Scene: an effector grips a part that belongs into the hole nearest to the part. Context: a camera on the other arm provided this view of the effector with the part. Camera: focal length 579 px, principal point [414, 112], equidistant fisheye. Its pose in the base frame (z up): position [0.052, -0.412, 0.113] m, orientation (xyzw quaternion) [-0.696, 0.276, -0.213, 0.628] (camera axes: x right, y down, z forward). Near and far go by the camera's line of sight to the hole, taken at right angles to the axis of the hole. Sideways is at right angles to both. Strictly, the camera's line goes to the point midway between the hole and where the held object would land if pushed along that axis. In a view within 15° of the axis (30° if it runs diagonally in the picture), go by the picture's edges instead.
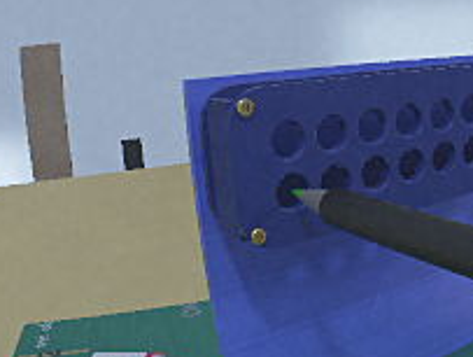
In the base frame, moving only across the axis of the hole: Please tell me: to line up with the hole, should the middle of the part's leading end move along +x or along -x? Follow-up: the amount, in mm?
0.1 mm -x
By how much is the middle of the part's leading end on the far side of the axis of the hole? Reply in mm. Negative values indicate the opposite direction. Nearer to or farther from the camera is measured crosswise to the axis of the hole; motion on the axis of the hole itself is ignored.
0.1
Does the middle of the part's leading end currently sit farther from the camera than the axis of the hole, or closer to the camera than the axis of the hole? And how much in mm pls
0.1 mm farther
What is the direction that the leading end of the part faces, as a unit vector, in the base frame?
[0.00, 1.00, 0.00]
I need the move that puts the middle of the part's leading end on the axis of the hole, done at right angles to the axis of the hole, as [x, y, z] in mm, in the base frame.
[-0.1, 0.0, 0.0]
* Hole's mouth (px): [293, 192]
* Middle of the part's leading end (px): [293, 192]
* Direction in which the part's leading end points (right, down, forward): [-0.65, -0.06, 0.76]
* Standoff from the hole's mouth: 0.2 mm
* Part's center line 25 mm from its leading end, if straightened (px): [338, 208]
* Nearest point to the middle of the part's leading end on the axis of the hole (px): [293, 192]
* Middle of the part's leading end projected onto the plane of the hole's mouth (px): [293, 192]
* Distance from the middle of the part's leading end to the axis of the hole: 0.1 mm
